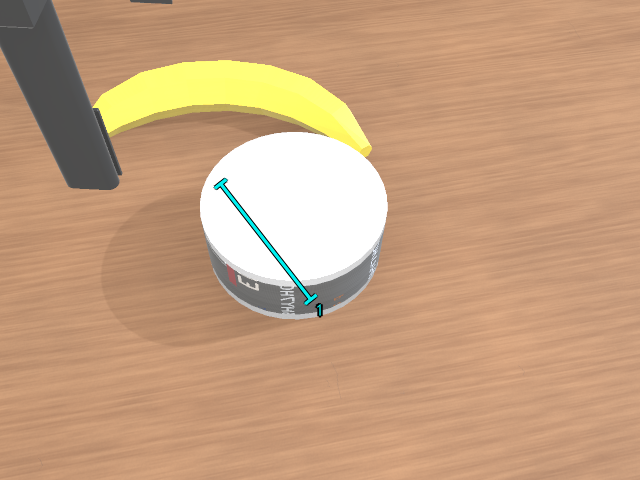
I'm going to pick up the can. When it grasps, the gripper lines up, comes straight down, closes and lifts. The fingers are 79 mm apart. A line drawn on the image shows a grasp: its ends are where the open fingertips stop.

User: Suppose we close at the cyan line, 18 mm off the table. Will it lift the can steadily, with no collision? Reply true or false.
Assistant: false

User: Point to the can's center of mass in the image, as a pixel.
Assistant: (294, 222)
